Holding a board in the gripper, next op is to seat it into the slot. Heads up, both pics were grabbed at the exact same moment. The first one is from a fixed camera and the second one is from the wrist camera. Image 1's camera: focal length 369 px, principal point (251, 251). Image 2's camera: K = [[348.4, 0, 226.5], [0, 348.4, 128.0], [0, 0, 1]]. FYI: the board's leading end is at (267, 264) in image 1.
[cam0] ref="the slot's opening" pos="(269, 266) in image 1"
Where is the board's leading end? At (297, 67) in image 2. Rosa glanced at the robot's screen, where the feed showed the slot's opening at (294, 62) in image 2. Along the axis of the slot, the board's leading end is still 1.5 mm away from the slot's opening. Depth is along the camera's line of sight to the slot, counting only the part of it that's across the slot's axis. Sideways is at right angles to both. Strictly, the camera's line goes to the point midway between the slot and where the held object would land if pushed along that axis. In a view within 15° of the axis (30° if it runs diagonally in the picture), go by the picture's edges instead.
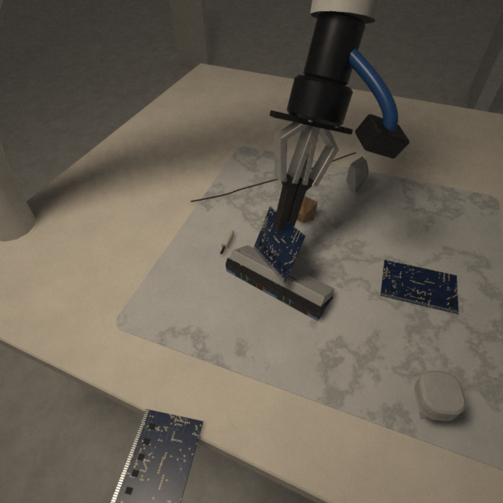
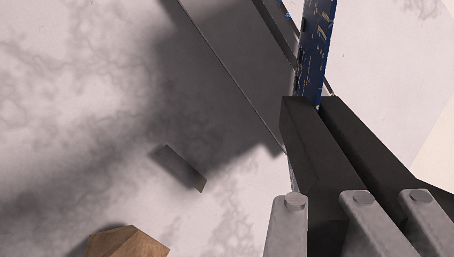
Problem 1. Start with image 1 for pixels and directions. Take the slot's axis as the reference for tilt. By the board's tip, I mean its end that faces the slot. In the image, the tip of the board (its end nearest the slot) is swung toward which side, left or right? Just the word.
left
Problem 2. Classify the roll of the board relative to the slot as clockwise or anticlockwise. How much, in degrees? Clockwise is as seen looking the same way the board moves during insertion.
36° clockwise
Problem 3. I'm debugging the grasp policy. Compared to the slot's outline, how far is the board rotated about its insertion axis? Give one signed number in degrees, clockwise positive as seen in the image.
36°
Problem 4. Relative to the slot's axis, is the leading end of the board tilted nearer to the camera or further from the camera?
nearer
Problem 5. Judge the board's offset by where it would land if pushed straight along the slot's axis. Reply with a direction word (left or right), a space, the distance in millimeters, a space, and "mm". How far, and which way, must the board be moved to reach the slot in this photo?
right 2.5 mm
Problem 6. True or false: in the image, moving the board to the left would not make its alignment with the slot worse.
False
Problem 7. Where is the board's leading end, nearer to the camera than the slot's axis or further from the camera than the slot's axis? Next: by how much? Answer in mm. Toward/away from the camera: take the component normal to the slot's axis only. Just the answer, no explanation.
1.1 mm further
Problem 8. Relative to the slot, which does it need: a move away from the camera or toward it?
toward
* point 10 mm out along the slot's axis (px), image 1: (271, 259)
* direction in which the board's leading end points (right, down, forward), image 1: [-0.35, 0.88, 0.32]
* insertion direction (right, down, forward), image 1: [-0.28, 0.89, 0.36]
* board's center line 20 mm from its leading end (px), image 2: (301, 82)
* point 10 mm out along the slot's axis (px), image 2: (297, 69)
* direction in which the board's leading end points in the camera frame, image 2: [0.08, -0.48, 0.87]
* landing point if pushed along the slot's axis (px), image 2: (296, 67)
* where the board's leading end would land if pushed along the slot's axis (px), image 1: (267, 265)
